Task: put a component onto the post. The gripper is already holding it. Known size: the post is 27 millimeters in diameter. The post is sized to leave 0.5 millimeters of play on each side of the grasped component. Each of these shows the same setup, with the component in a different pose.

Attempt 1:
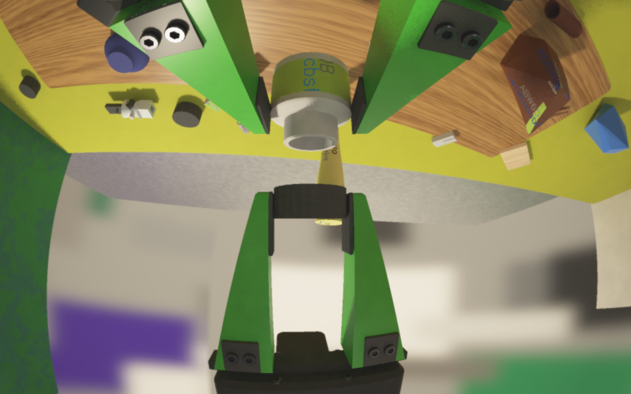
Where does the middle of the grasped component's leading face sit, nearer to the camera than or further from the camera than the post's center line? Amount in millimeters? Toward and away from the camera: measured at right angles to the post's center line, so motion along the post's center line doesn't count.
Nearer, 2.1 mm
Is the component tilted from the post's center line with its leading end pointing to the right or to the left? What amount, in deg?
0 degrees
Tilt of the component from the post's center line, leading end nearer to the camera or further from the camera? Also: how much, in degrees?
0 degrees
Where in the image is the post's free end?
(310, 144)

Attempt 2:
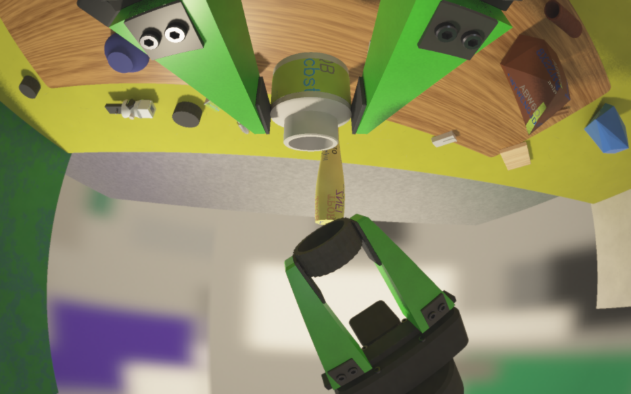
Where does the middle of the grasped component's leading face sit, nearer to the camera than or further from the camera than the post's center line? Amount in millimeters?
Further, 10.0 mm
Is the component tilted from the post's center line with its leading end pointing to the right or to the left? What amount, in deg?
Left, 32 degrees
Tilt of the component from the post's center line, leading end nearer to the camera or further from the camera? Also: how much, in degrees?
Nearer, 13 degrees
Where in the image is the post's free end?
(310, 144)

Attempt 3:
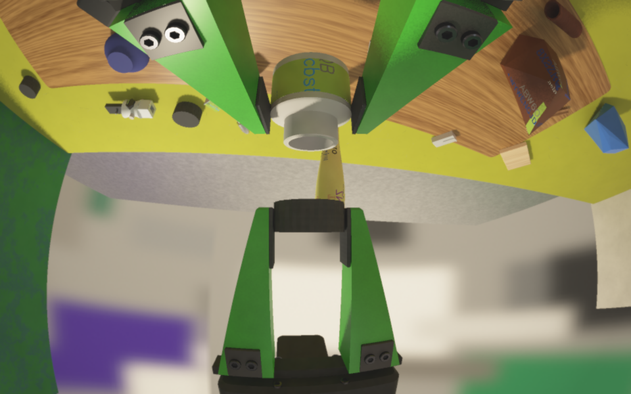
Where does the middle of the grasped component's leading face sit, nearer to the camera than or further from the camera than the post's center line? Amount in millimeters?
Further, 2.0 mm
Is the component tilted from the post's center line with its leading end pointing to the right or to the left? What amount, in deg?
0 degrees
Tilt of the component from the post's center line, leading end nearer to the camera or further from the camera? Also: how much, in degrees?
Further, 3 degrees
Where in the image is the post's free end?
(310, 144)

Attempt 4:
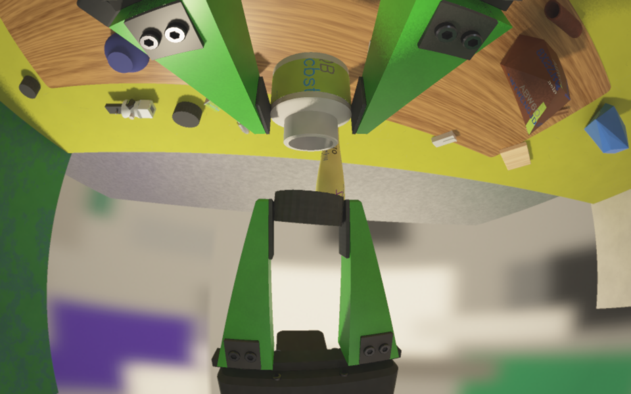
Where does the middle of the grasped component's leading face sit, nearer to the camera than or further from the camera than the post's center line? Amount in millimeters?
Further, 3.8 mm
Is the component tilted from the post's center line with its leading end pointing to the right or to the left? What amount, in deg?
Right, 5 degrees
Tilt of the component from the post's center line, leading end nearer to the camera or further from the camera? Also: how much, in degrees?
Further, 2 degrees
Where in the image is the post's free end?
(310, 144)

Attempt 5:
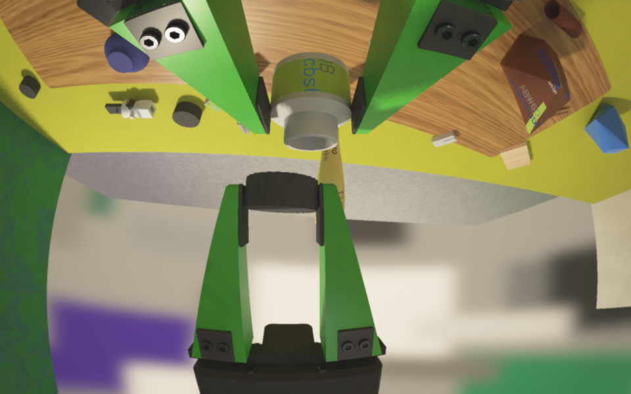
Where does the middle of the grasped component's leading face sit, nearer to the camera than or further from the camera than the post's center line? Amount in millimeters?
Nearer, 1.6 mm
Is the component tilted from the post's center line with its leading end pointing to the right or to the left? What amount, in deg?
Right, 2 degrees
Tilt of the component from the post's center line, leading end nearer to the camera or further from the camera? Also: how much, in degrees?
Further, 3 degrees
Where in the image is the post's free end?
(310, 144)

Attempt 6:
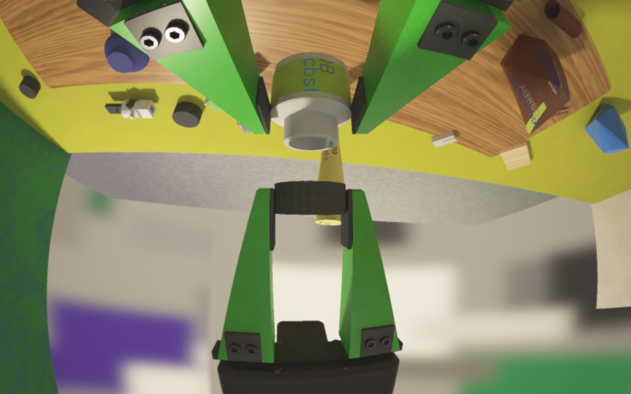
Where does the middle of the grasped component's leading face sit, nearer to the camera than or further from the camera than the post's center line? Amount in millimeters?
Nearer, 0.1 mm
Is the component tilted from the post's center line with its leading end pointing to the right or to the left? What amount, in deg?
0 degrees
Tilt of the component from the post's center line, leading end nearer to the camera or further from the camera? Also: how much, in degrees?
Nearer, 3 degrees
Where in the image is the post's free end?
(310, 144)

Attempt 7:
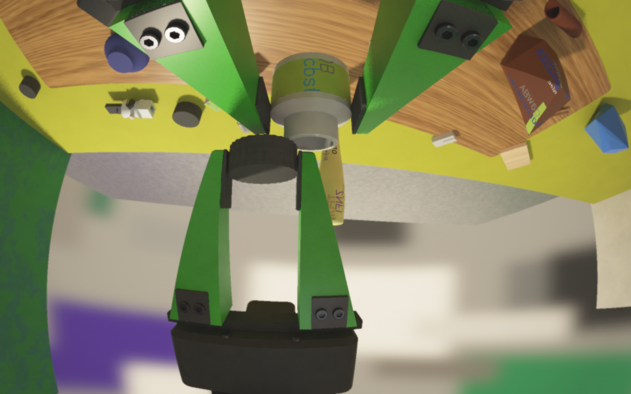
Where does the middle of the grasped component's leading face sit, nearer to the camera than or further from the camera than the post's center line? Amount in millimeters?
Further, 2.8 mm
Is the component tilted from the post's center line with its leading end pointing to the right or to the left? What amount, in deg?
Left, 2 degrees
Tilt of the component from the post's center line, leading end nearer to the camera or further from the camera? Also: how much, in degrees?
Further, 6 degrees
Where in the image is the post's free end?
(310, 144)
